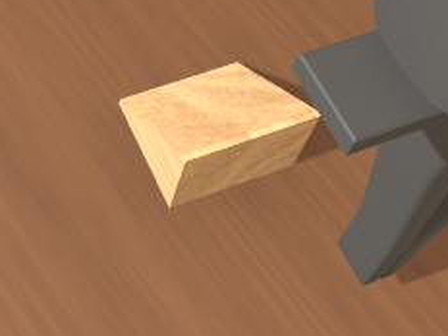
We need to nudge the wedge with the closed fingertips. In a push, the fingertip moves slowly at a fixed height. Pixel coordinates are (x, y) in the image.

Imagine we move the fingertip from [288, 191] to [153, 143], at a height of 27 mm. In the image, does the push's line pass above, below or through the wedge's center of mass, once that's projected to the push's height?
Below it

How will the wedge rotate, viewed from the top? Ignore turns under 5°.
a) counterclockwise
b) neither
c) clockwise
c
